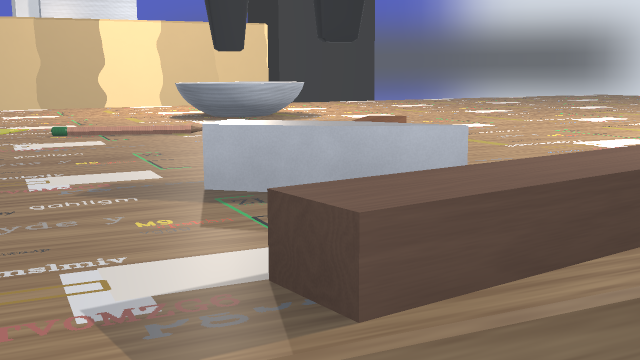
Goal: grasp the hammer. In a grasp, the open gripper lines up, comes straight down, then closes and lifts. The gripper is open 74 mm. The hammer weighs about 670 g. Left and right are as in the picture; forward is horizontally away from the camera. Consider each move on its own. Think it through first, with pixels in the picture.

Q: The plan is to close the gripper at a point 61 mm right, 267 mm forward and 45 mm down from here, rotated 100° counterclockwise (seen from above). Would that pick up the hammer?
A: Open fingertips: (348, 130) and (426, 124)
Their height above the table: 14 mm
Way in: clear.
The fingers overlap it by 8 mm from their tips.
They meet a corner or a slope.
That's too steep for friction to hold.
Answer: No.

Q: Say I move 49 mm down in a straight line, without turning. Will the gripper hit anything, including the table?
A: Path of the gripper's tip: (274, 47) to (276, 211)
Height above the table: 59 mm to 10 mm
After 36 mm, a finger hits the bar at (323, 186).
Answer: Yes

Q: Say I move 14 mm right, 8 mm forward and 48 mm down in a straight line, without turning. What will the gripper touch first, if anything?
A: Path of the gripper's tip: (274, 47) to (323, 203)
Height above the table: 59 mm to 11 mm
After 38 mm, a finger hits the bar at (363, 182).
Answer: The bar

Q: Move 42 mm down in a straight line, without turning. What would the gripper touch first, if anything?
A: Path of the gripper's tip: (274, 47) to (276, 188)
Height above the table: 59 mm to 17 mm
After 36 mm, a finger hits the bar at (323, 186).
Answer: The bar
